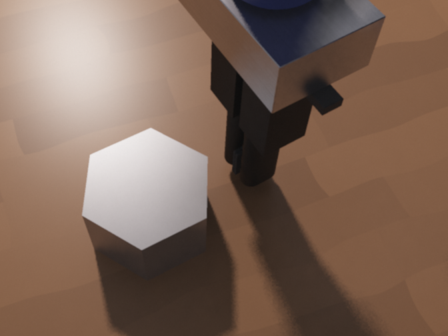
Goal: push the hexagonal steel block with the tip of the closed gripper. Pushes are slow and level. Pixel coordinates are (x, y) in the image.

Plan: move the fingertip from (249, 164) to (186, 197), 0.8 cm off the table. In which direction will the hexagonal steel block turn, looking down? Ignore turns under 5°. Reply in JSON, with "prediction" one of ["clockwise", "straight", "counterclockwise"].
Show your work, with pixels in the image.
In the image, it goes mostly left.
The center of mass is at (149, 204). Projected to the push's height, it's at (150, 215).
The push's line passes through the center of mass.
Pushing left, through the center of mass, slides it with almost no turn.
Answer: {"prediction": "straight"}
